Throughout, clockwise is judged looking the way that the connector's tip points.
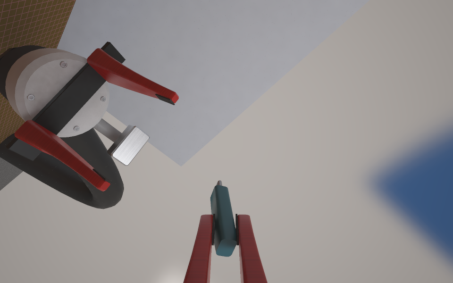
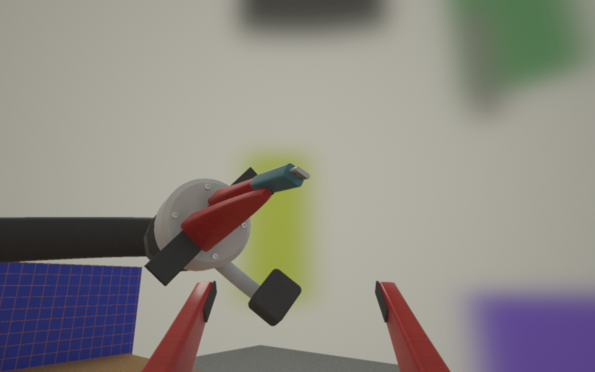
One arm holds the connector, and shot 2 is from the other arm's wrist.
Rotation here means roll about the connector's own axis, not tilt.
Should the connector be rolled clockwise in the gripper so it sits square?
No
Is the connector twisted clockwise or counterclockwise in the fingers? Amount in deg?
19° clockwise
